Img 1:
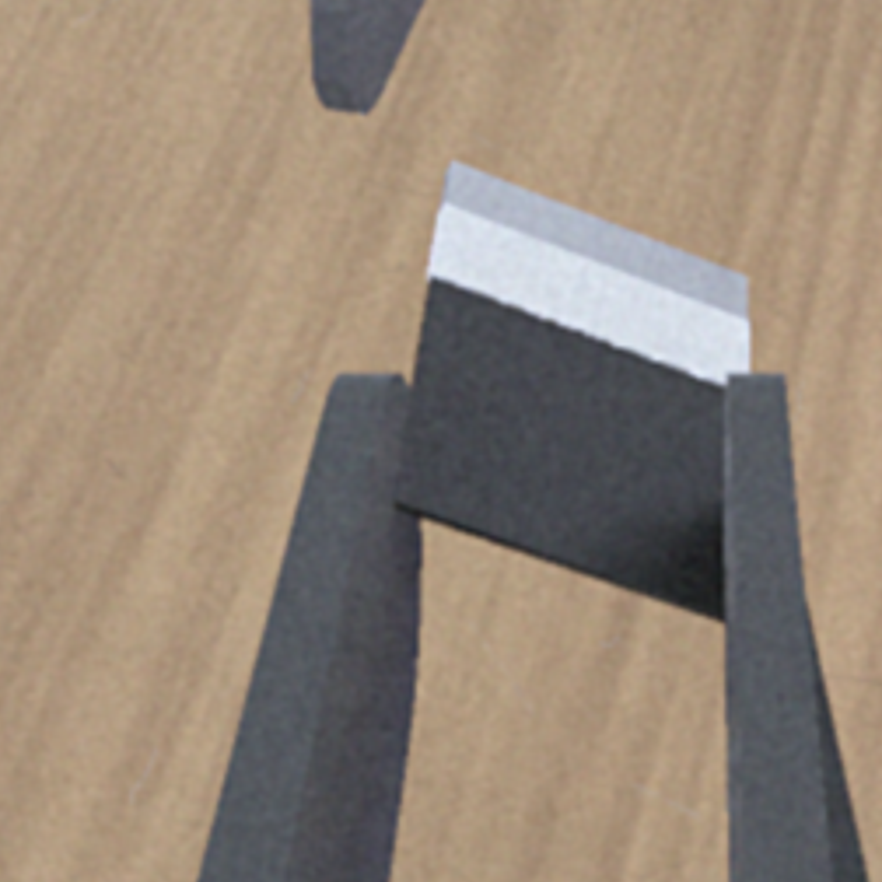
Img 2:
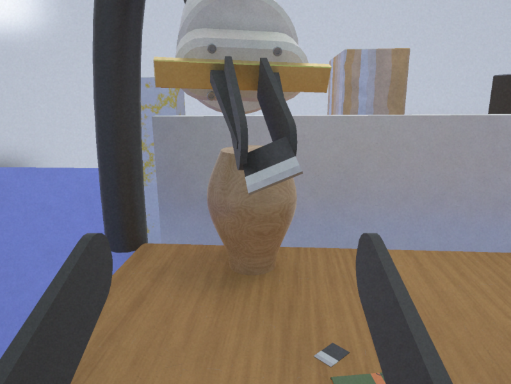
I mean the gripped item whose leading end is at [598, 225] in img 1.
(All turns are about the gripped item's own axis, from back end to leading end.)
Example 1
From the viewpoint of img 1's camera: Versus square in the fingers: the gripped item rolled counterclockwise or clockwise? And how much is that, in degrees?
Clockwise, 26 degrees

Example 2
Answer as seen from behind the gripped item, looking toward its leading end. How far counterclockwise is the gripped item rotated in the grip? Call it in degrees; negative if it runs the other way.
-26

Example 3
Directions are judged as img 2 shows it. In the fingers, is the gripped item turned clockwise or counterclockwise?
Counterclockwise

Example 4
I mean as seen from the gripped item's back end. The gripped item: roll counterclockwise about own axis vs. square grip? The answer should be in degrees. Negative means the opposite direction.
-26
